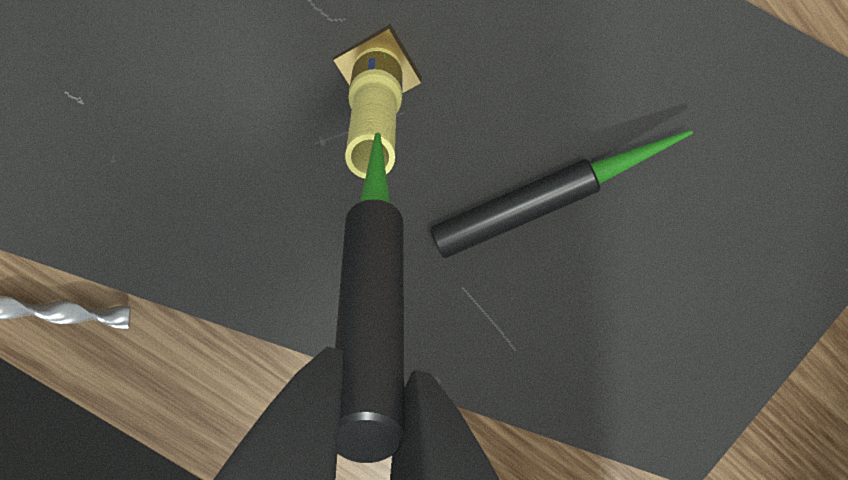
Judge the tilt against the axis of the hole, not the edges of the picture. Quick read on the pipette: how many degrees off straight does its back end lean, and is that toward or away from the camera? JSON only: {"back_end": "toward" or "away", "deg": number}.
{"back_end": "away", "deg": 7}
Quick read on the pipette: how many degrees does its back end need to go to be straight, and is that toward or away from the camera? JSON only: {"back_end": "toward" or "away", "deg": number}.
{"back_end": "toward", "deg": 7}
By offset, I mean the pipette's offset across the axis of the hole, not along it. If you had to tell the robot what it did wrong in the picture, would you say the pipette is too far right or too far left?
I'd say it's too far right.
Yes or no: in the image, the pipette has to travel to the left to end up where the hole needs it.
Yes
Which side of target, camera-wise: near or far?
Near.
